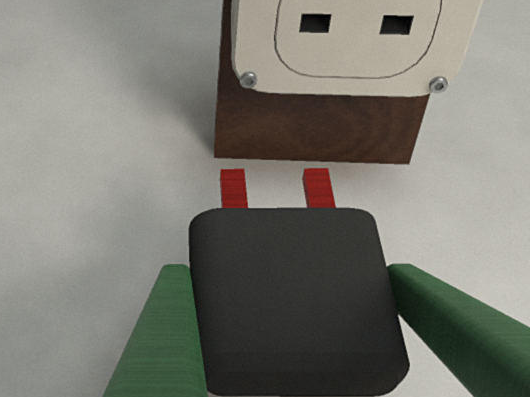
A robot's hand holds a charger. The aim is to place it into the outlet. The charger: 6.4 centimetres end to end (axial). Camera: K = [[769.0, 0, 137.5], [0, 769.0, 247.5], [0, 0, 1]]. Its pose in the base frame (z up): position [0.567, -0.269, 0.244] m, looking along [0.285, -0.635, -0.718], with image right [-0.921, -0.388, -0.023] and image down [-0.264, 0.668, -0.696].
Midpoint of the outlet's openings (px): [355, 24]
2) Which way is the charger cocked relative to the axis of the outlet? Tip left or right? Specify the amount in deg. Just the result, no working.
2° left
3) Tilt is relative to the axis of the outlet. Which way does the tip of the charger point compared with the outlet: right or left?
Left
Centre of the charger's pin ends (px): [273, 172]
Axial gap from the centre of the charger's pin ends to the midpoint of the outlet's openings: 0.0364 m
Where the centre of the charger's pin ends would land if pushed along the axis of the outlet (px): [268, 93]
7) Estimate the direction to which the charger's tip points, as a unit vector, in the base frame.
[0.37, -0.93, 0.08]
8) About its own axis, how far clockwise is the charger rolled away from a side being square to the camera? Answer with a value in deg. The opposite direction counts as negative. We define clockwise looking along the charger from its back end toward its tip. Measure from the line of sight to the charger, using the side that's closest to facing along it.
11
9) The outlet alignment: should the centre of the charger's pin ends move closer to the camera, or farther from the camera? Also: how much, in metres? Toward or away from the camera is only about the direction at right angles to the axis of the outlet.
0.0175 m closer
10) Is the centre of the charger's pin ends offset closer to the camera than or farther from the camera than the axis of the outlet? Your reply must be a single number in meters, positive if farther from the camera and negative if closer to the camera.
0.0175
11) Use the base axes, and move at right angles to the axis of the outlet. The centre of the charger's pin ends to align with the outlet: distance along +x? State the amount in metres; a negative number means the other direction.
-0.0205
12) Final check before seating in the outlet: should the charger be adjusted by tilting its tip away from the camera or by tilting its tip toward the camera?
It should be adjusted by tilting its tip 5° away from the camera.
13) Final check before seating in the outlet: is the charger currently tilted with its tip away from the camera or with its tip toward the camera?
It is tilted with its tip 5° toward the camera.
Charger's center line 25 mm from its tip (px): [282, 244]
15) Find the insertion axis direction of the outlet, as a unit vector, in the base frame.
[0.31, -0.95, 0.00]
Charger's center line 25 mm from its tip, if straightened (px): [277, 239]
